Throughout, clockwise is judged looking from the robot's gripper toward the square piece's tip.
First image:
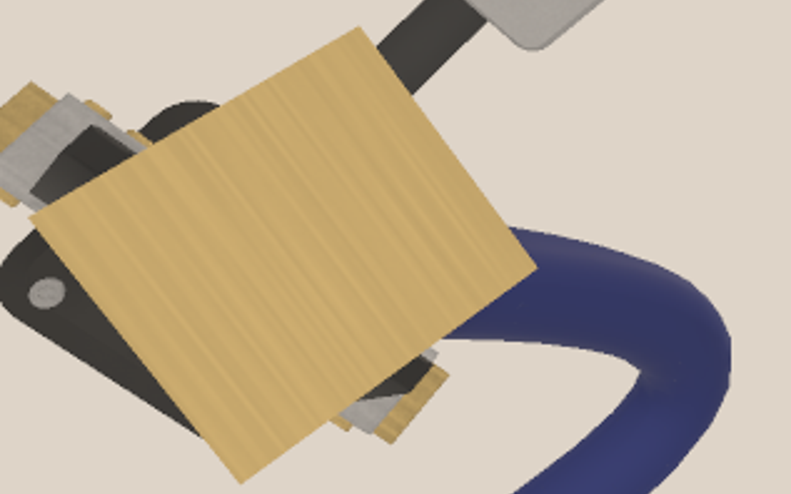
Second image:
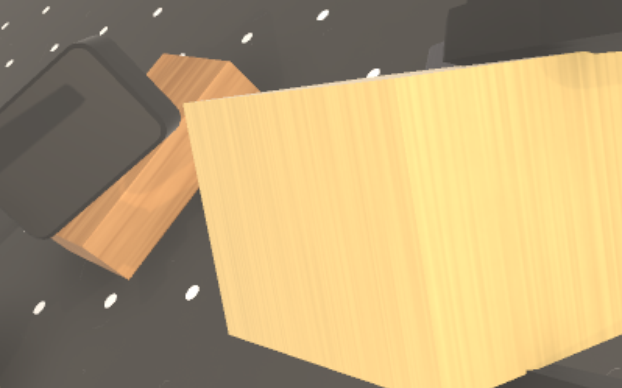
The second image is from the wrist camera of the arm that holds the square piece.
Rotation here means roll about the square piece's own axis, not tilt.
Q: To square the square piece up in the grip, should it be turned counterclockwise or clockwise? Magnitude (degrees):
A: 15° clockwise
